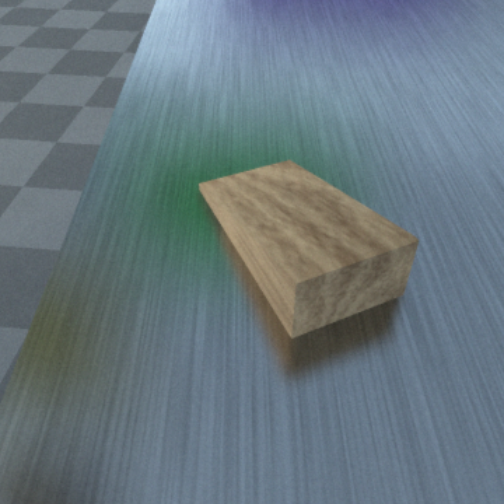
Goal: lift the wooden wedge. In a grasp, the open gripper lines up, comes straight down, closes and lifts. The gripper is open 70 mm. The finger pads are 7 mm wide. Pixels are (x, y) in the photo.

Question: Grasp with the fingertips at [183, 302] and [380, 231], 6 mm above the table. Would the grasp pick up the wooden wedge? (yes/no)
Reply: yes
